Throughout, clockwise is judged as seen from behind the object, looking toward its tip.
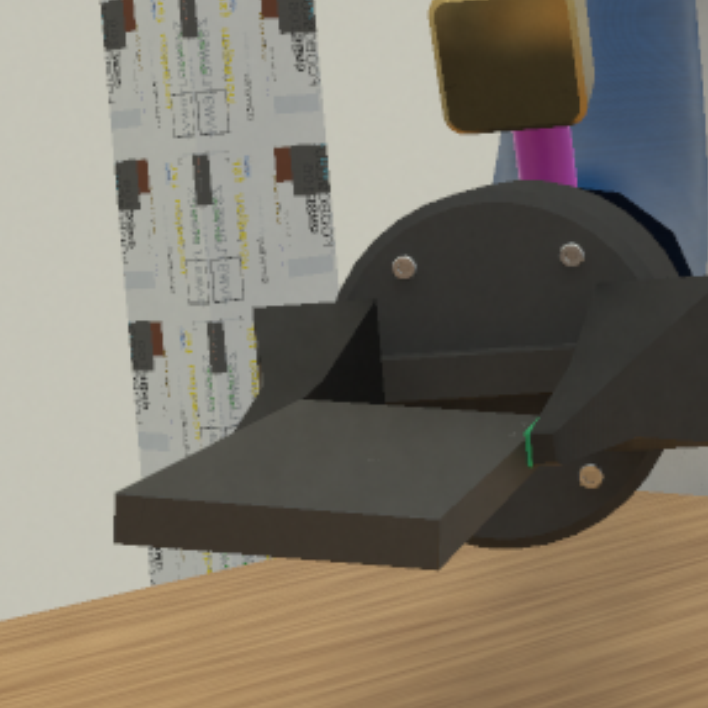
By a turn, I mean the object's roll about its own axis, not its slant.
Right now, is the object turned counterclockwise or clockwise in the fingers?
counterclockwise
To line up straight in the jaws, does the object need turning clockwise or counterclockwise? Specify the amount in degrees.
clockwise, 7°
